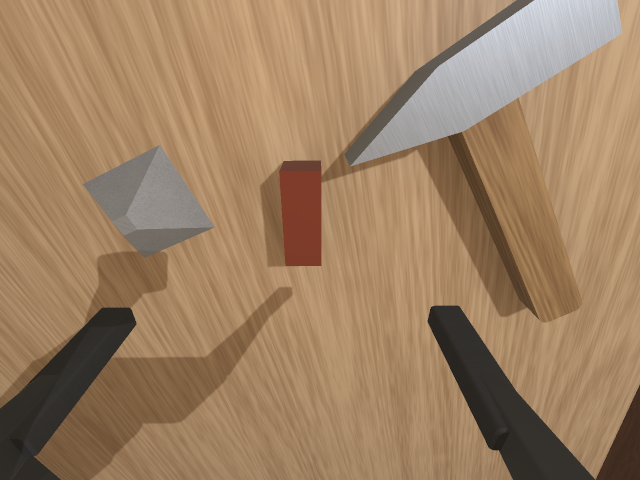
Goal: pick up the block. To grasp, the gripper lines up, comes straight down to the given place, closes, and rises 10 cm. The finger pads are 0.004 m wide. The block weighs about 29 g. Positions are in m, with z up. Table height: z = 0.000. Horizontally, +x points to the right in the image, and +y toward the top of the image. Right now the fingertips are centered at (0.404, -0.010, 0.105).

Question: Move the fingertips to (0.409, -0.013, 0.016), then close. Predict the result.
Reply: It's held firmly, and lifts cleanly.
